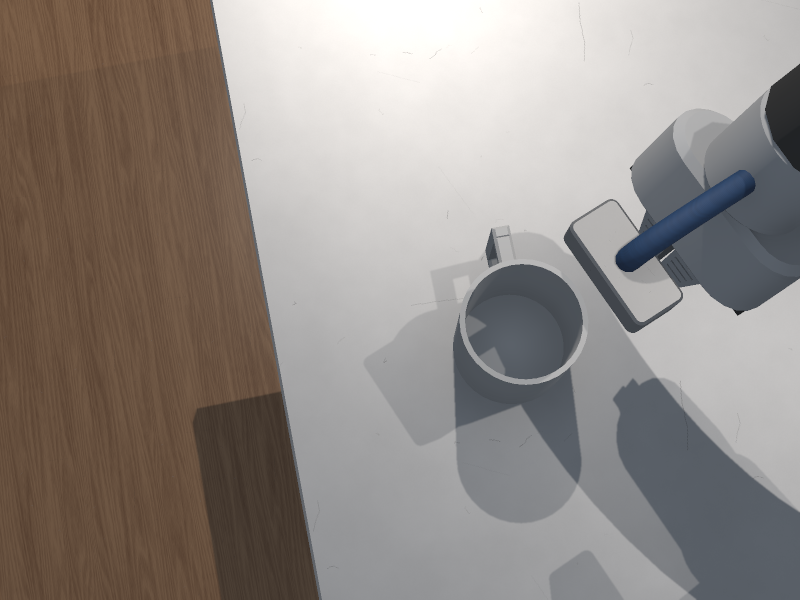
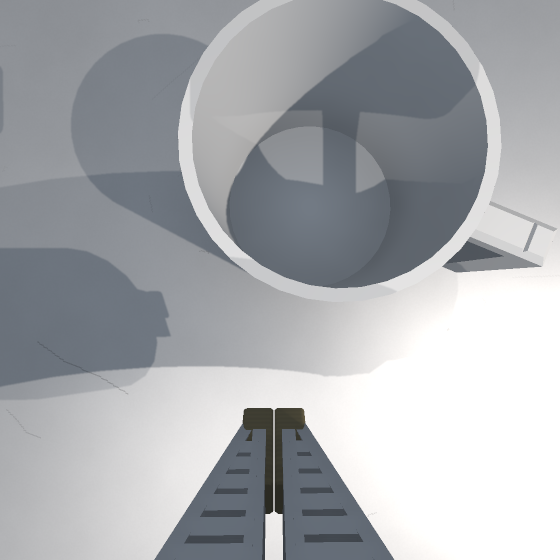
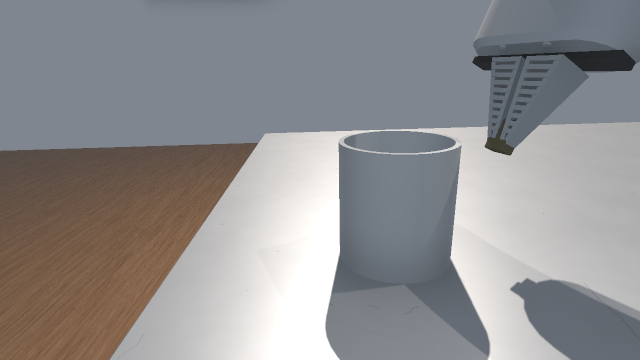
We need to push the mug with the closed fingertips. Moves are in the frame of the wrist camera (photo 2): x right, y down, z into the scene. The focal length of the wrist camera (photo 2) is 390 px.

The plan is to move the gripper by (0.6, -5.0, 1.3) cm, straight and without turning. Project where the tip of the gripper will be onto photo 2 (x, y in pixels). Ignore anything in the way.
(292, 249)

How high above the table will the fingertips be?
6.3 cm

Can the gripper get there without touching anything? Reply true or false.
false

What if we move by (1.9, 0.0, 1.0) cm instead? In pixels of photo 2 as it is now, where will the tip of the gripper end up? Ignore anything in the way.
(334, 409)

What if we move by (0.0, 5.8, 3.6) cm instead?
(275, 541)

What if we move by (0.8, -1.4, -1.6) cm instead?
(307, 389)

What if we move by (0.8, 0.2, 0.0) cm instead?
(303, 430)
